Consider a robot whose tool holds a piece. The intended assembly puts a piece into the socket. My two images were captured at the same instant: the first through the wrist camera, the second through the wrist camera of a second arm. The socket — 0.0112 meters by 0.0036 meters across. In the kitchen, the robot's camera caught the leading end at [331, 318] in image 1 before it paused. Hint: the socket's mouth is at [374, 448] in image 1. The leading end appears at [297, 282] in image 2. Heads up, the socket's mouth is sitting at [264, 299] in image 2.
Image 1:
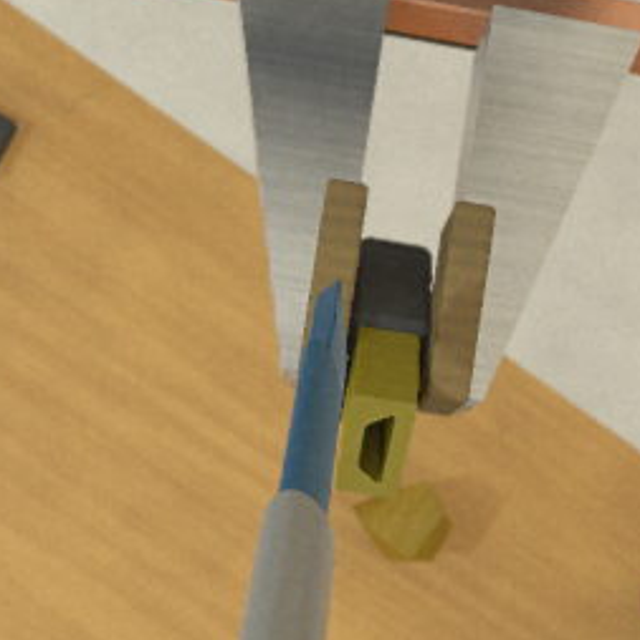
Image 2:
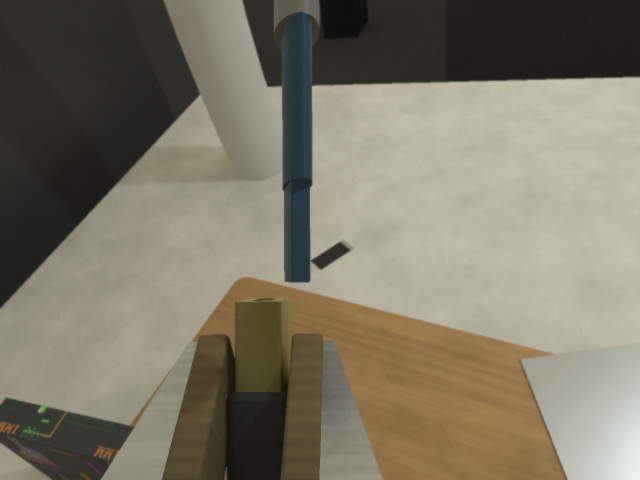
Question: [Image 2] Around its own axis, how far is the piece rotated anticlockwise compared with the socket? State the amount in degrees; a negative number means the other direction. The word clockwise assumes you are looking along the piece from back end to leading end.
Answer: +12
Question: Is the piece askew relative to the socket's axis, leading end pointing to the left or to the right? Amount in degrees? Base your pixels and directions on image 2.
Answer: 1° left
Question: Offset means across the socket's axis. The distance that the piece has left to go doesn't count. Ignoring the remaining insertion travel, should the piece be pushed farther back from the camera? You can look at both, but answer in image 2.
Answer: Yes.
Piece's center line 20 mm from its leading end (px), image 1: [315, 423]
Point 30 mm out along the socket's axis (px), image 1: [362, 615]
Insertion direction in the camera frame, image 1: [0.04, -0.67, 0.74]
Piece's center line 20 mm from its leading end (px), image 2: [296, 151]
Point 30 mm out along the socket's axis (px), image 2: [263, 147]
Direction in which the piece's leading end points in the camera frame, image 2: [0.01, 1.00, -0.08]
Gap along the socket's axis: 0.34 cm
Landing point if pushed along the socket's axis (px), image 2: [297, 305]
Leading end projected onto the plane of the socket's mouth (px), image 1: [333, 303]
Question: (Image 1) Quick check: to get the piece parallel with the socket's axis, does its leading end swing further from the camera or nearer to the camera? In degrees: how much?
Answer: 0°
